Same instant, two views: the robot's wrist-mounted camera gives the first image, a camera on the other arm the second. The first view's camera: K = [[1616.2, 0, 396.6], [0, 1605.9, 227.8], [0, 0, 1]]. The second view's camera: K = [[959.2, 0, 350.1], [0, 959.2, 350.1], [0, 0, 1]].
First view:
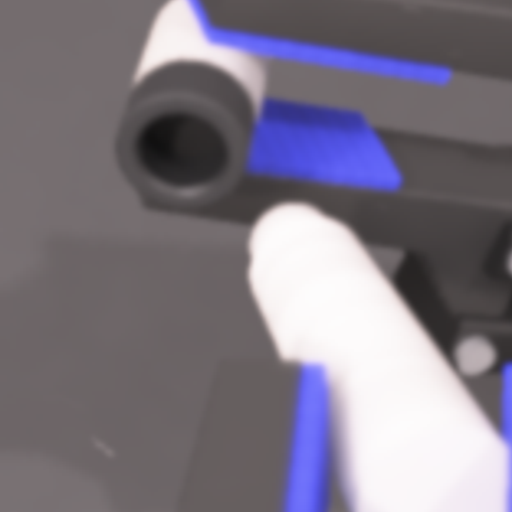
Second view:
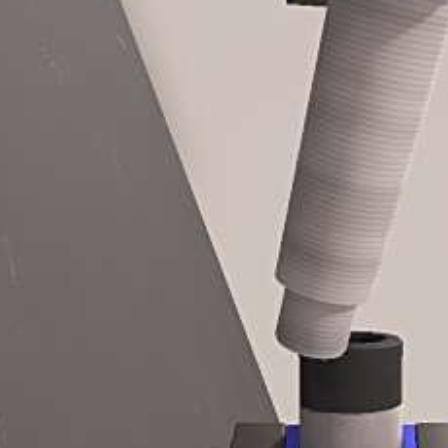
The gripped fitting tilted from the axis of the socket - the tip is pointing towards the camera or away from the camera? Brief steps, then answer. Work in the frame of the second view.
If it were straight, the gripped fitting would be seen about 81° from end-on
It's seen about 67° from end-on
Its rear end leans 81 - 67 = 14° towards the camera, so its tip points away from the camera
Answer: Away
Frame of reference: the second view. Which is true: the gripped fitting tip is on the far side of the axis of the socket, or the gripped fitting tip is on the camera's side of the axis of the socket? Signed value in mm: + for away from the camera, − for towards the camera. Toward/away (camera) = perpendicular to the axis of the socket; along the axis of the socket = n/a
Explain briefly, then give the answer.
The second view: tip at [310, 343], socket at [350, 337]
The first view: tip at [290, 241], socket at [181, 154]
Let g be the gap along the axis, d the offset away from the second view's camera, and s the offset to the right in the second view
s ≈ -4.5 mm
In the second view it looks -0.5 mm out along the axis: 0.99 g + 0.15 d = -0.5
In the first view it looks 11.9 mm across the axis (right is positive): -1.0 d + 0.06 s = 11.9
Solving: g = 1.3 mm, d = -12.2 mm
Answer: -12.2
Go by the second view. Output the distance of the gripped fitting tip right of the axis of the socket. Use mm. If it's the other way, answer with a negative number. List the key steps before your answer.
Tip at [310, 343], socket at [350, 337]
Gap along the axis ≈ 1.3 mm
Pushed straight in, it lands at [310, 355]
Its miss has a component of 40.4 px left
Scale that way ≈ 8.97 px/mm
Offset = 40.4 / 8.97 = 4.5 mm
Answer: -4.5
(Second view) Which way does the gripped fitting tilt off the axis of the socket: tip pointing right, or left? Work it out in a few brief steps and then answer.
Tip at [310, 343]
30 mm back along its center line: [379, 53]
If it were straight, that would be at [307, 46]
The difference has a component of 70.8 px right
At about 10.38 px/mm, that's 70.8 / 10.38 = 6.8 mm
Its rear end leans asin(6.8 / 30) = 13° that way, so its tip points left
Answer: Left
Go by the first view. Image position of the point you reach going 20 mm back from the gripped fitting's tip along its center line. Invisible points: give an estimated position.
[345, 336]
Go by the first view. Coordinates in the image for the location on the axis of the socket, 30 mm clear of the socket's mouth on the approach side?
[128, 345]
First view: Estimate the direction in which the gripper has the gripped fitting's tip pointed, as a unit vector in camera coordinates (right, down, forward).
[-0.28, -0.39, 0.88]
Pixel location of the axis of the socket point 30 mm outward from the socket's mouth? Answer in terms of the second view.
[350, 74]
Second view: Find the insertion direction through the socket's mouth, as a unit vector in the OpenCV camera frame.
[0.00, 0.99, 0.17]
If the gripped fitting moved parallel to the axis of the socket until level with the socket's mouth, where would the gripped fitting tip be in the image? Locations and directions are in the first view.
[291, 233]
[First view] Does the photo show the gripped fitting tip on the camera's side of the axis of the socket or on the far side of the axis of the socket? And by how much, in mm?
6.1 mm to the far side
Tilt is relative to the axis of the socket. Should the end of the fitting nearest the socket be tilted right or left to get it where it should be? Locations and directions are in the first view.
right
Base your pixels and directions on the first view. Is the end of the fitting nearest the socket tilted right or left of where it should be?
left
